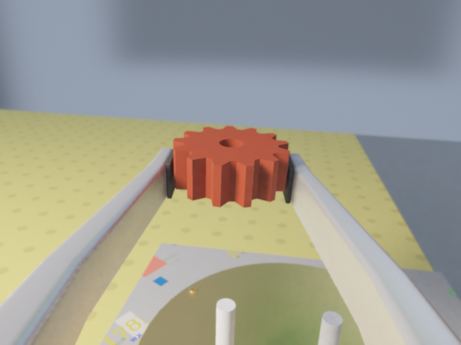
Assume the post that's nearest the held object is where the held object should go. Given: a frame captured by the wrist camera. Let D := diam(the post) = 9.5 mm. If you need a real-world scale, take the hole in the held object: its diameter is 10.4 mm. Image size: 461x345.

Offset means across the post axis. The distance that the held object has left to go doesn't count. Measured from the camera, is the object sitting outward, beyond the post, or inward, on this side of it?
Outward
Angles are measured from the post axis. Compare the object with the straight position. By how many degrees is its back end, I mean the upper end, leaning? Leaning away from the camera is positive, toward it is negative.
-3°
